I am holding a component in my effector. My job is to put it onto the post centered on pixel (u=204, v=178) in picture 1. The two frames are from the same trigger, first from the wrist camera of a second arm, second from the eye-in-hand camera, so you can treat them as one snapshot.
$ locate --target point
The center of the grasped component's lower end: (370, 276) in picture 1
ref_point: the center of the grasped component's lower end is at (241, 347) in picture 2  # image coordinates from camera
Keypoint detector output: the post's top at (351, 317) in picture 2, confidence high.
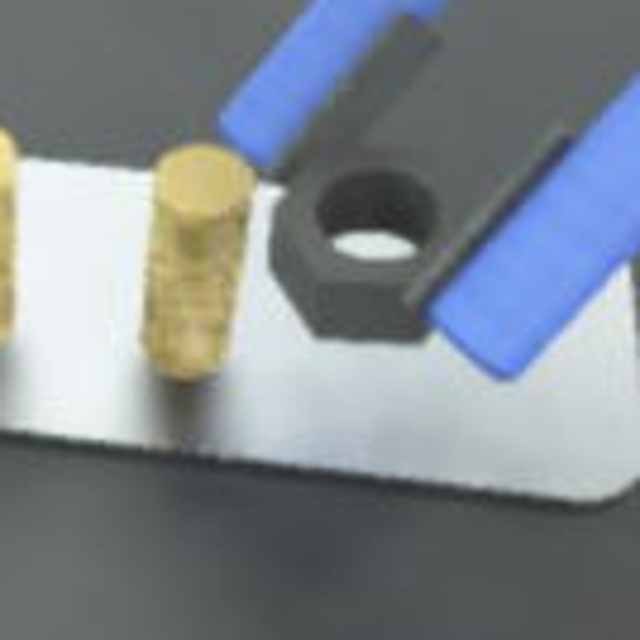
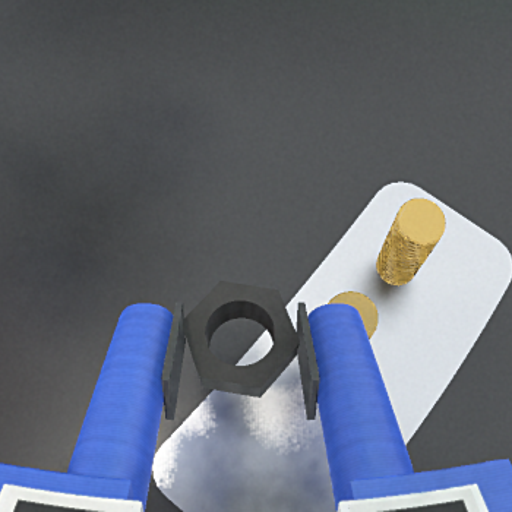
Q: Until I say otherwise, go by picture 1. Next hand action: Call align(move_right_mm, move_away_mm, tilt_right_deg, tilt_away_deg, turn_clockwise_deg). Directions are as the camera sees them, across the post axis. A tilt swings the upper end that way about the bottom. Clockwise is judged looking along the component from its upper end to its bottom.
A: align(-20.0, 11.8, 5, 2, 0)
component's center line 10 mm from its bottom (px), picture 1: (377, 214)
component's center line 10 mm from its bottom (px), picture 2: (240, 332)
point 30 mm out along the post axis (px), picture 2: (375, 269)
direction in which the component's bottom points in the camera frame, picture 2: [0.02, 0.60, 0.80]
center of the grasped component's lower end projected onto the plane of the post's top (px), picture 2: (241, 348)
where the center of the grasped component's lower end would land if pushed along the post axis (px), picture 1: (368, 283)
